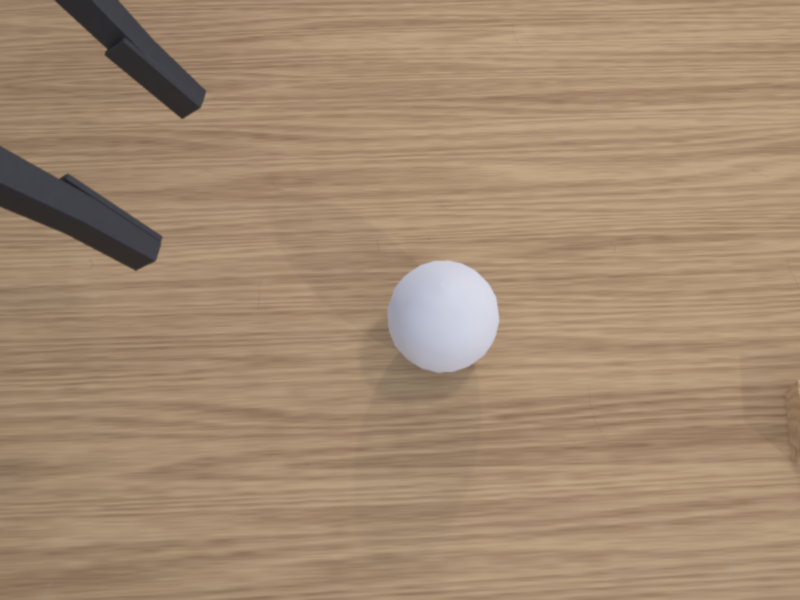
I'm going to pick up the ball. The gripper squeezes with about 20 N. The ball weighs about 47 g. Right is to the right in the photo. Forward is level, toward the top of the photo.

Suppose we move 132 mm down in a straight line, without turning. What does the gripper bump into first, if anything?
The table
